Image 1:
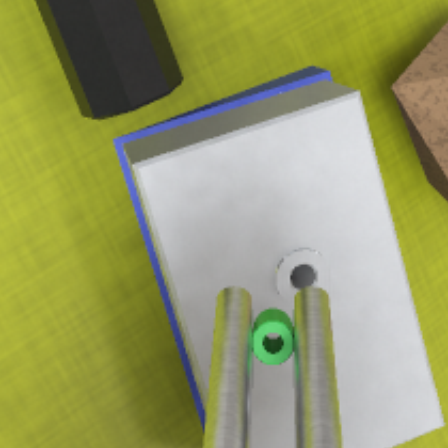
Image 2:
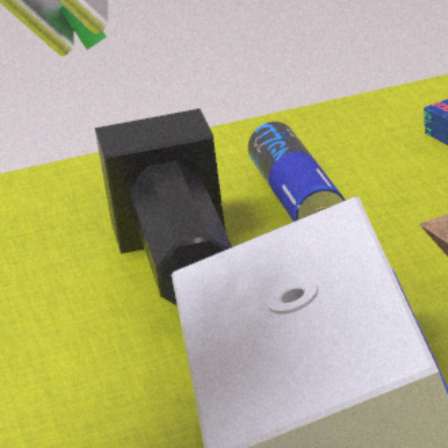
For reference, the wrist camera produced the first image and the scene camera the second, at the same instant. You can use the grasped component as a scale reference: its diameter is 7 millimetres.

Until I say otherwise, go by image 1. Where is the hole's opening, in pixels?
x=303, y=277
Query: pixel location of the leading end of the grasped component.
x=273, y=328
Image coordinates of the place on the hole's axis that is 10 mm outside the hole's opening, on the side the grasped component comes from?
x=314, y=289
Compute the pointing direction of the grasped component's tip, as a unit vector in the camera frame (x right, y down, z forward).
[0.00, 0.11, 0.99]
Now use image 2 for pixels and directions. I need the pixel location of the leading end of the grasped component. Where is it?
x=96, y=43
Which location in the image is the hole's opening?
x=291, y=294
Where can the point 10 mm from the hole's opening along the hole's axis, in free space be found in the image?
x=280, y=267
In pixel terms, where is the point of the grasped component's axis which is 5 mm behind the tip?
x=87, y=28
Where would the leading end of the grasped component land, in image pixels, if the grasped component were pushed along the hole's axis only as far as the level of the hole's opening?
x=207, y=278
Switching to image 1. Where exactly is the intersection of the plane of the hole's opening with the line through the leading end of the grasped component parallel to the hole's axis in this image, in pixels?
x=193, y=209
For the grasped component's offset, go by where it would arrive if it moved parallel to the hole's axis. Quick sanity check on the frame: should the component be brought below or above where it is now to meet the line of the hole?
Below
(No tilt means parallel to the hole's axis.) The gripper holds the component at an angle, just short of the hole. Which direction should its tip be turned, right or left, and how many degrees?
Left, 14 degrees
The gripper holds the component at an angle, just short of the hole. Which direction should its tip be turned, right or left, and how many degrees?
Left, 14 degrees
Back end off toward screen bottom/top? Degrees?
Toward screen top, 13°
